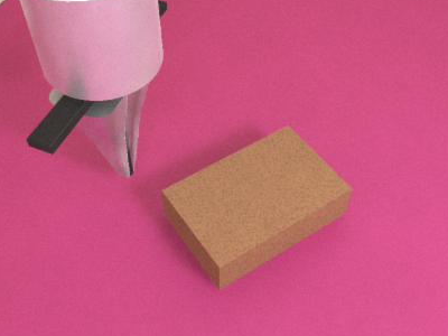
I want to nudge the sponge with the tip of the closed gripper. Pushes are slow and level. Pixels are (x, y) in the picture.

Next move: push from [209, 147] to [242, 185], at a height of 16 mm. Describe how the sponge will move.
It slides along with almost no turn.
